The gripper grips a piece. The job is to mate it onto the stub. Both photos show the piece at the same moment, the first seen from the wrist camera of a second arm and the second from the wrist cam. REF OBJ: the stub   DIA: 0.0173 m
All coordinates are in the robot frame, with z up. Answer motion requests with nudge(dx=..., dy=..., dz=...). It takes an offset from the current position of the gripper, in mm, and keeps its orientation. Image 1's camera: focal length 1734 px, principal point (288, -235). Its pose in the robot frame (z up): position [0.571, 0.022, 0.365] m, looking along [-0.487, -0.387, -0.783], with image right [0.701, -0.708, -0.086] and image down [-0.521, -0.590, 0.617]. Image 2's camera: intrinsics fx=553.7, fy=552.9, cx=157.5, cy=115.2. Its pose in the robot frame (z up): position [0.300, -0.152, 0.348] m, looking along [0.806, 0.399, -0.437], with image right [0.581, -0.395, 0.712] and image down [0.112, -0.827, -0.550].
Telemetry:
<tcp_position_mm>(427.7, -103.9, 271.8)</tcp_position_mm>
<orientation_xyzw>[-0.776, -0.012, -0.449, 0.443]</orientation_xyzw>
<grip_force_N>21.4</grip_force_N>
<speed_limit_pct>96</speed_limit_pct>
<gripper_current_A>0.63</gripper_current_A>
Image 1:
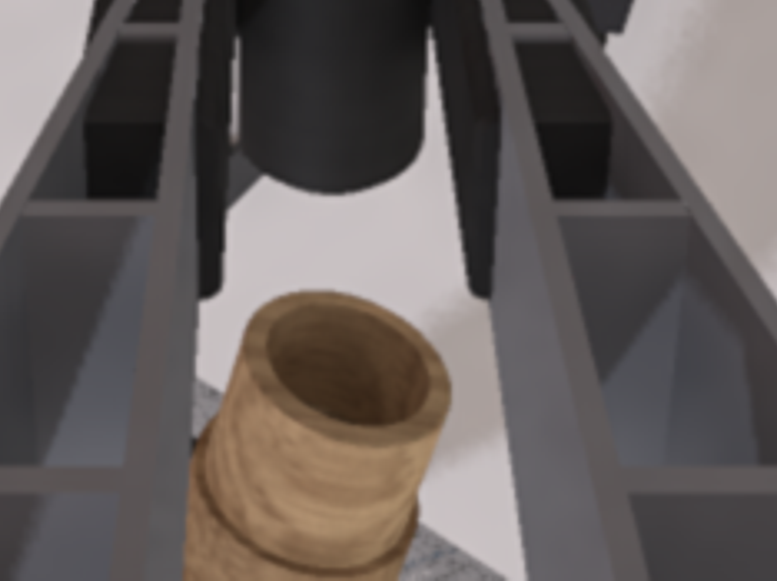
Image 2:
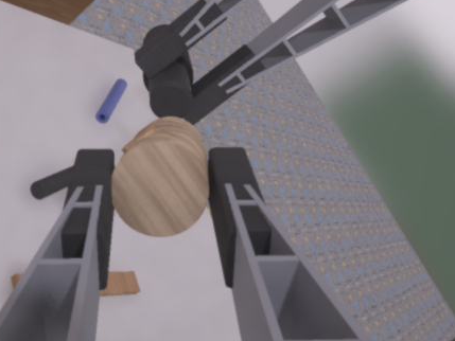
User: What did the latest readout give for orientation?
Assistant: [-0.776, -0.012, -0.449, 0.443]
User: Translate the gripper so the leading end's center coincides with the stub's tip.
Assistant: nudge(dx=20.8, dy=24.0, dz=-2.1)
